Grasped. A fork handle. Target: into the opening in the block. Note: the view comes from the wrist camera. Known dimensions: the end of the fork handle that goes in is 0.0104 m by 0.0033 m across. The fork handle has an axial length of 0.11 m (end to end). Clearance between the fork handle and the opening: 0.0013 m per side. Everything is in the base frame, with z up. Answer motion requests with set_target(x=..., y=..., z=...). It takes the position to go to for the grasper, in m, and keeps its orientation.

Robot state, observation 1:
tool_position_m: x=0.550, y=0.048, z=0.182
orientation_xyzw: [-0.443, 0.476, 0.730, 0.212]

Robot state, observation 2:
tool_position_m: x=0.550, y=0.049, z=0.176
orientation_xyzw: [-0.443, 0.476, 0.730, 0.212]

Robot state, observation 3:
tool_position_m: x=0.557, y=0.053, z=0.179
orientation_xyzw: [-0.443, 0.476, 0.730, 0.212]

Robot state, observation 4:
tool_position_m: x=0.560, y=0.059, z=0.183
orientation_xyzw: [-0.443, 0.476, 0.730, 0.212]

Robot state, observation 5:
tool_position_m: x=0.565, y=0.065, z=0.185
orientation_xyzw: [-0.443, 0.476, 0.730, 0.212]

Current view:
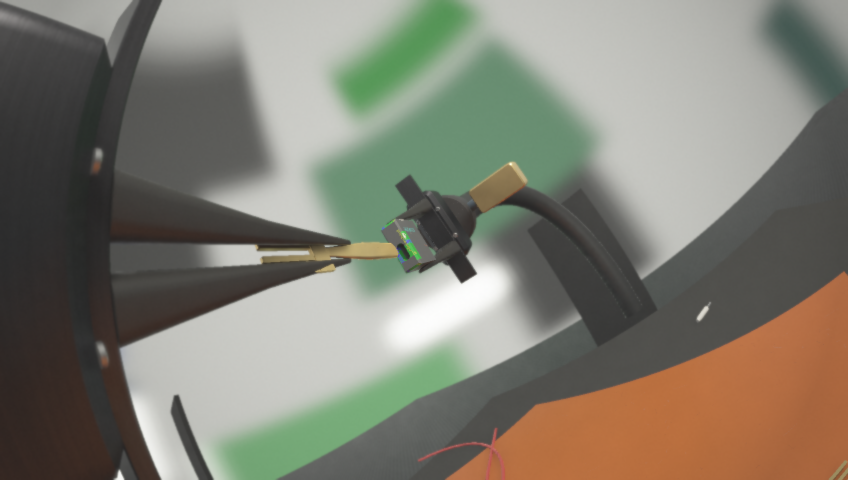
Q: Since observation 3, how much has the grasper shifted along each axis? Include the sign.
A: x=0.008, y=0.012, z=0.006
